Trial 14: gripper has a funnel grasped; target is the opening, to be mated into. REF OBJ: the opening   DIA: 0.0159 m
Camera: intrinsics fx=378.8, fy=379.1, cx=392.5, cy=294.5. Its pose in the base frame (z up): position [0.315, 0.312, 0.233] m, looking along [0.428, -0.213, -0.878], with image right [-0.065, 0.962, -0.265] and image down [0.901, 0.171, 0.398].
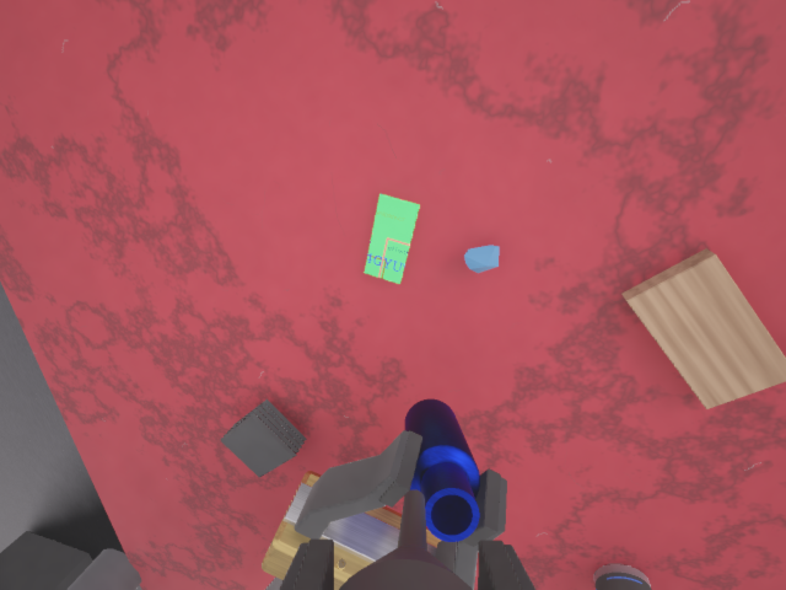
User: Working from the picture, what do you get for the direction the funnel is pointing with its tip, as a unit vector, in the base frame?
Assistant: [0.33, -0.15, -0.93]
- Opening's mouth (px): (451, 515)
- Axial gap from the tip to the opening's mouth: 0.05 cm
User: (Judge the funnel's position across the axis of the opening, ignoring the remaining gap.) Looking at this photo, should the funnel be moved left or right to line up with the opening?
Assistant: It should be moved right.
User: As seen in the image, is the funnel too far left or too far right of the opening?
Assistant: Too far left
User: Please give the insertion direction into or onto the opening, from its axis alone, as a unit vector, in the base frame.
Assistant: [0.40, -0.21, -0.89]
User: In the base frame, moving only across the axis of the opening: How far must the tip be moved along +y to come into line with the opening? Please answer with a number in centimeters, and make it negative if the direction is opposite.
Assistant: 1.48
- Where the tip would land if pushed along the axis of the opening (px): (414, 498)
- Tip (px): (414, 499)
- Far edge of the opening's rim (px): (454, 535)
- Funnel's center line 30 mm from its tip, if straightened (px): (418, 556)
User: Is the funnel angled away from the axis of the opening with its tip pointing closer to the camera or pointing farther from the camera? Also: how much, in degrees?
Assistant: Closer, 3°
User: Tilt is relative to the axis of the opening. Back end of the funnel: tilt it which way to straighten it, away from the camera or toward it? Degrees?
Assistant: Toward the camera, 3°
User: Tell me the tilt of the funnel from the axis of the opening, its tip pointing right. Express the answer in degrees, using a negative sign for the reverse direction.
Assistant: 5
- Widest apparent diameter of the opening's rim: 42 px
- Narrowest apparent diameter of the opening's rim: 41 px
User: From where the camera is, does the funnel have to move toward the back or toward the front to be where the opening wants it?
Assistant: back
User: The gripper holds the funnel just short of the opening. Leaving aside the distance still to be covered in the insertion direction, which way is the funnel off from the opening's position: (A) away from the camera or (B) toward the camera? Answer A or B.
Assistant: B
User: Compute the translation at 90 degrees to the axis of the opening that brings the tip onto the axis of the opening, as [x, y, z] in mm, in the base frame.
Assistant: [4.8, 14.8, -1.3]
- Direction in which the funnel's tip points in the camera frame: [0.08, -0.10, 0.99]
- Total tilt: 6°
